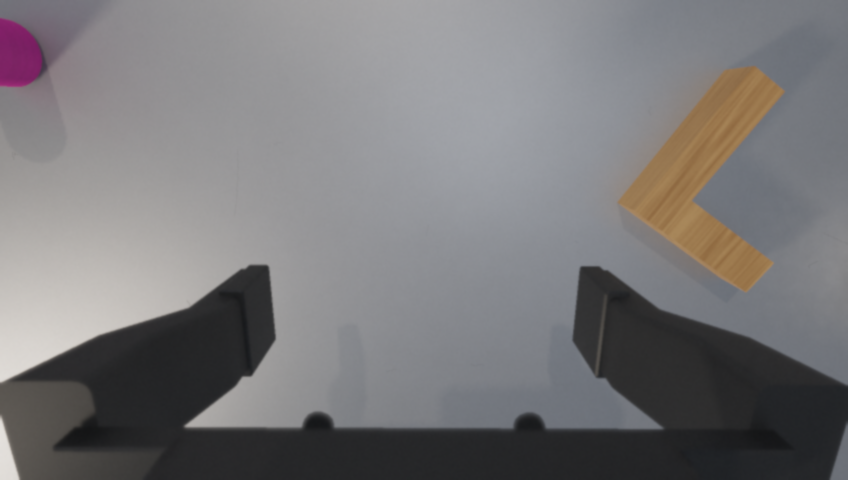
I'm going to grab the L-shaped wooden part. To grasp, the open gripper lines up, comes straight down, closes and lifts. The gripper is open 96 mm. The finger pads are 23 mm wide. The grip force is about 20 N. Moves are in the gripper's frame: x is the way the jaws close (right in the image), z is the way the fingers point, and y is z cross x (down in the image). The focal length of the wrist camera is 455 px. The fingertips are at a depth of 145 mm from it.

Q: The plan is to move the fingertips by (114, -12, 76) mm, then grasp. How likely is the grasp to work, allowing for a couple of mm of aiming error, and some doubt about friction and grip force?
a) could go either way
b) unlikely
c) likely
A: c

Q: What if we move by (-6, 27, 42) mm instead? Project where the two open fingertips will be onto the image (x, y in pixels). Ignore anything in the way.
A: (297, 322) and (524, 323)

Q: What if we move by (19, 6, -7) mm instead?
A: (330, 331) and (643, 332)

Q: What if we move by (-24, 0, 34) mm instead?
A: (238, 267) and (484, 268)
